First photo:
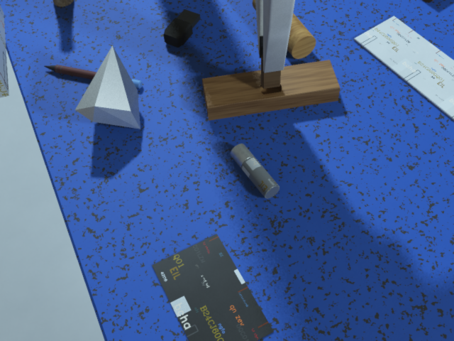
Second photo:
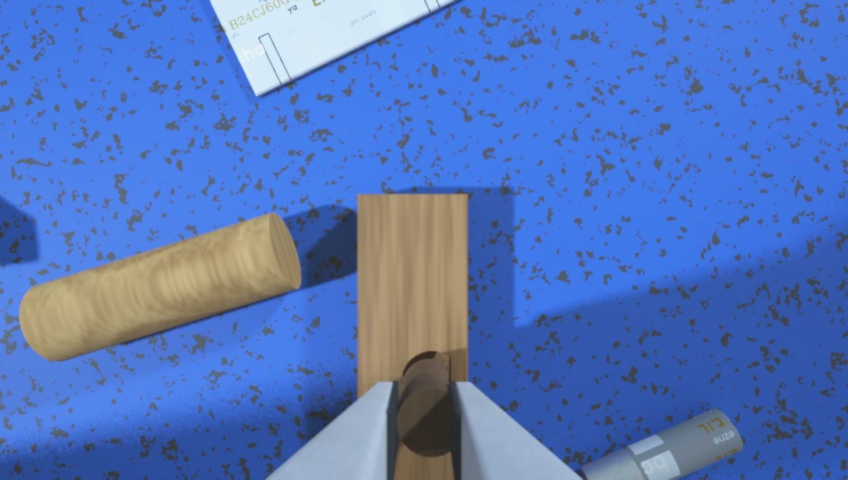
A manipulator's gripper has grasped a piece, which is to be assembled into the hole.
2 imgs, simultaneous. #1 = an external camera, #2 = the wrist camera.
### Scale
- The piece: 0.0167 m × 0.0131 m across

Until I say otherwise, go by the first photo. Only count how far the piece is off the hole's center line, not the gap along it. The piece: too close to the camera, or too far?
Too far
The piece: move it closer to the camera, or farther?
Closer
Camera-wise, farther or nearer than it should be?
Farther
